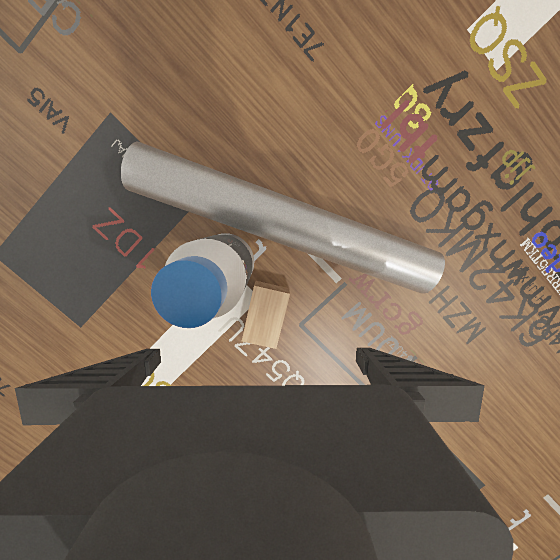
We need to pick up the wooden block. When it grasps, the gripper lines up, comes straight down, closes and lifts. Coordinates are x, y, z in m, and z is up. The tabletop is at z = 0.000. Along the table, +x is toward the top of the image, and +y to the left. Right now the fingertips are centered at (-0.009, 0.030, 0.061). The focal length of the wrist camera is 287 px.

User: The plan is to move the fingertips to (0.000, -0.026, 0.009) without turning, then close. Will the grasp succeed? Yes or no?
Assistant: No

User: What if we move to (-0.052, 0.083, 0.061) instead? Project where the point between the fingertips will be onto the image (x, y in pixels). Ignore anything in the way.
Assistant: (164, 425)

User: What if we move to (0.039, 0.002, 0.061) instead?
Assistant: (312, 265)

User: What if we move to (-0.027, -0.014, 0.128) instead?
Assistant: (383, 504)

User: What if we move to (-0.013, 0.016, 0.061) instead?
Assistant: (284, 362)
